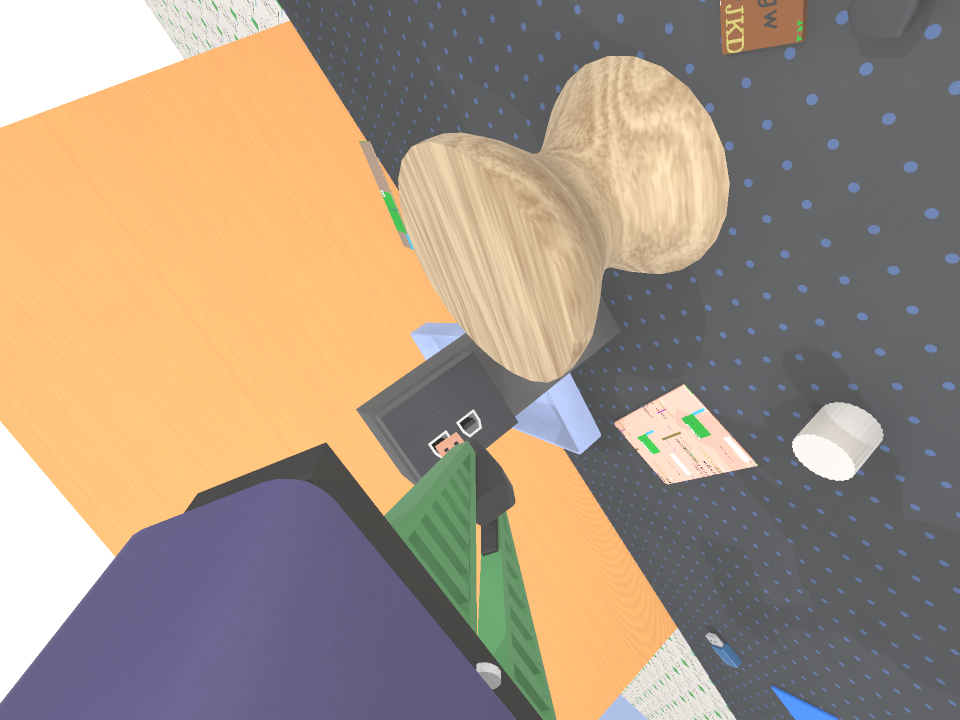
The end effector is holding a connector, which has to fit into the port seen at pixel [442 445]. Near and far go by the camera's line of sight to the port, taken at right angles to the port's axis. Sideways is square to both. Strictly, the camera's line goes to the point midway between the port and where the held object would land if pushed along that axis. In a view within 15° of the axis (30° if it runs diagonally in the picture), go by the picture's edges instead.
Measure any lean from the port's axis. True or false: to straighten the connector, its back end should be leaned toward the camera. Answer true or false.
true

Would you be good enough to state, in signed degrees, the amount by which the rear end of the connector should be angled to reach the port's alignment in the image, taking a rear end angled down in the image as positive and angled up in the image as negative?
-16°

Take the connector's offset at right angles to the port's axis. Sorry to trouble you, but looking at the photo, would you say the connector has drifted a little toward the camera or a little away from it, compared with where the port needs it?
toward

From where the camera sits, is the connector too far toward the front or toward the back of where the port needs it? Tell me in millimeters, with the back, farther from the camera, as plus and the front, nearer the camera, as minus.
-23 mm
